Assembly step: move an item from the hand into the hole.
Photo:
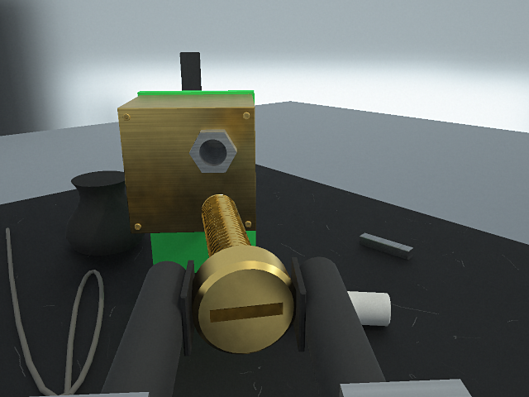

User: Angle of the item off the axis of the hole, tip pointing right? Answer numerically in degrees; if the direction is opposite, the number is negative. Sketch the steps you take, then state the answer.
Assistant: Tip at [218, 210]
50 mm back along its center line: [232, 258]
If it were straight, that would be at [213, 260]
The difference has a component of 19.3 px right
At about 2.87 px/mm, that's 19.3 / 2.87 = 6.7 mm
Its back end leans asin(6.7 / 50) = 8° that way, so its tip points left
Final answer: -8
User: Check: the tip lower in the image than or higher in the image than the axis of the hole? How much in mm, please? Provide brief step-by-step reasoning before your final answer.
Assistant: Tip at [218, 210], hole at [212, 152]
Gap along the axis ≈ 86.9 mm
Pushed straight in, it lands at [224, 161]
Its miss has a component of 8.8 px toward the bottom of the picture
Scale that way ≈ 1.55 px/mm
Offset = 8.8 / 1.55 = 5.7 mm
Final answer: 5.7 mm lower
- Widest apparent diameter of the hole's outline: 28 px
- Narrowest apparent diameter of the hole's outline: 27 px
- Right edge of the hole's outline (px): [226, 152]
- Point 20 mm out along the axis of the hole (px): [211, 160]
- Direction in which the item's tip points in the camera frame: [-0.19, -0.32, 0.93]
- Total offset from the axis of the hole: 9.0 mm
